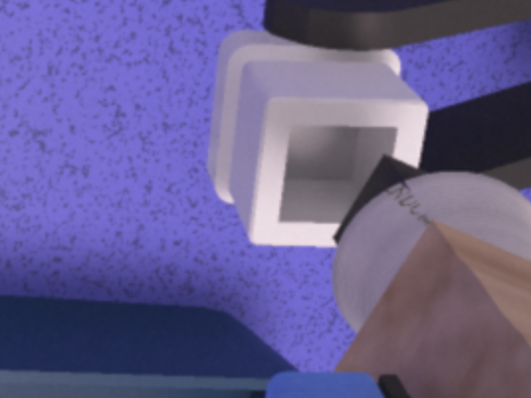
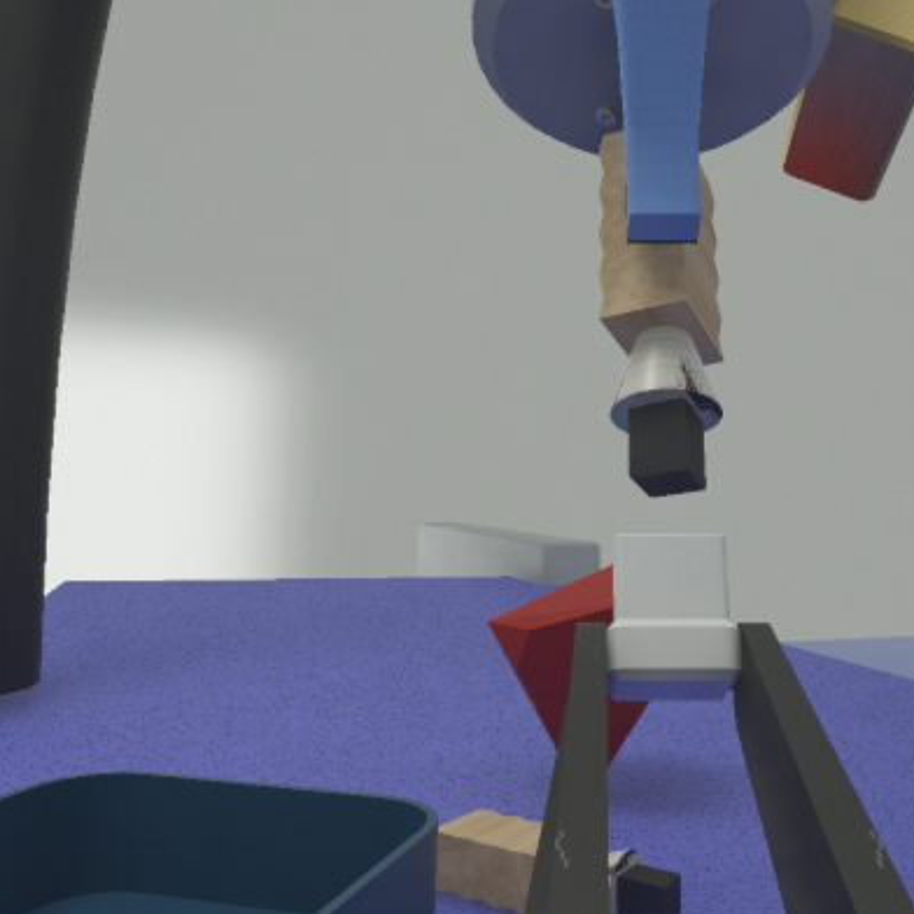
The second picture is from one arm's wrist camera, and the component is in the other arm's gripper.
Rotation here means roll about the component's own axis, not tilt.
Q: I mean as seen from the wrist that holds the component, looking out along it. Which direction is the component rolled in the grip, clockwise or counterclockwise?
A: Clockwise
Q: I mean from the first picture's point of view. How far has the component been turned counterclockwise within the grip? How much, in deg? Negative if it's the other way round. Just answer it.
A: -22
